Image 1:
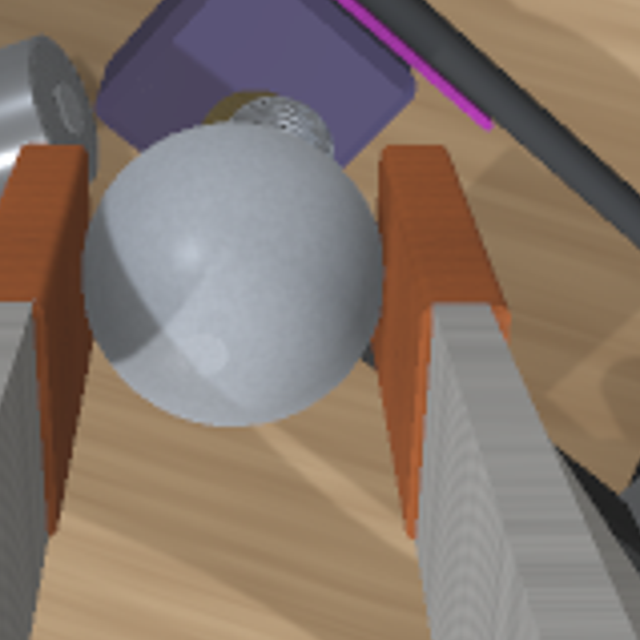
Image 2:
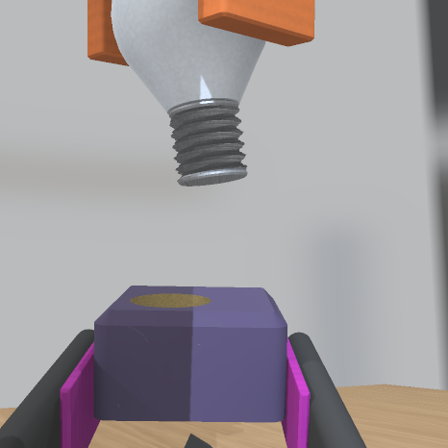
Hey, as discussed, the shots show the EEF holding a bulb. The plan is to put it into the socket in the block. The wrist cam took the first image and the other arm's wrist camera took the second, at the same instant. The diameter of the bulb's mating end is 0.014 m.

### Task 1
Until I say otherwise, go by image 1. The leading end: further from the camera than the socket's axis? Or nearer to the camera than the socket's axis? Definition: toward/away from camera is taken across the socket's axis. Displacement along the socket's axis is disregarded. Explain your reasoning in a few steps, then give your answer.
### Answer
Image 1: leading end at [278, 147], socket at [254, 142]
Image 2: leading end at [213, 180], socket at [170, 300]
Let g be the gap along the axis, d the offset away from image 1's camera, and s the offset to the right in image 1
s ≈ 3.0 mm
In image 1 it looks 0.7 mm out along the axis: 0.35 g + 0.94 d - 0.02 s = 0.7
In image 2 it looks 22.8 mm out along the axis: 0.99 g - 0.11 d - 0.13 s = 22.8
Solving: g = 22.6 mm, d = -7.6 mm
=> nearer
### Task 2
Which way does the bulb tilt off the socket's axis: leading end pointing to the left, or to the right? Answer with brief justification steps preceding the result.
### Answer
Leading end at [278, 147]
30 mm back along its center line: [235, 266]
If it were straight, that would be at [286, 253]
The difference has a component of 51.2 px to the left
At about 9.95 px/mm, that's 51.2 / 9.95 = 5.1 mm
Its rear end leans asin(5.1 / 30) = 10° that way, so its leading end points to the right
=> right
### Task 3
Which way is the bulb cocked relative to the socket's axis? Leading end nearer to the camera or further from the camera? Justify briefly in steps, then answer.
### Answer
Leading end at [278, 147]
30 mm back along its center line: [235, 266]
If it were straight, that would be at [286, 253]
The difference has a component of 12.1 px further from the camera
At about 8.99 px/mm, that's 12.1 / 8.99 = 1.3 mm
Its rear end leans asin(1.3 / 30) = 2° that way, so its leading end points nearer to the camera
=> nearer
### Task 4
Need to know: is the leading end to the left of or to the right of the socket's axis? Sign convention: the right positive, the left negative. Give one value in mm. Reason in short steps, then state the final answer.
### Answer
Leading end at [278, 147], socket at [254, 142]
Gap along the axis ≈ 22.7 mm
Pushed straight in, it lands at [273, 88]
Its miss has a component of 22.3 px to the right
Scale that way ≈ 7.35 px/mm
Offset = 22.3 / 7.35 = 3.0 mm
=> 3.0
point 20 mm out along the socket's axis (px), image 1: [255, 198]
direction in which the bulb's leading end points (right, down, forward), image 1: [0.18, -0.47, 0.86]
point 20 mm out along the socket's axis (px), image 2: [172, 193]
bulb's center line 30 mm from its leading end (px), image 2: [192, 26]
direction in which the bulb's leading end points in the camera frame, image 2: [0.14, 0.99, -0.03]
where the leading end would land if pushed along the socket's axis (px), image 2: [211, 297]
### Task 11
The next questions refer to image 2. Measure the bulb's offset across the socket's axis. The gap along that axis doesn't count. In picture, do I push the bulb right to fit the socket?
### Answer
No
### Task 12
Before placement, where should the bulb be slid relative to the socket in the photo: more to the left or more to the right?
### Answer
It should be slid more to the left.
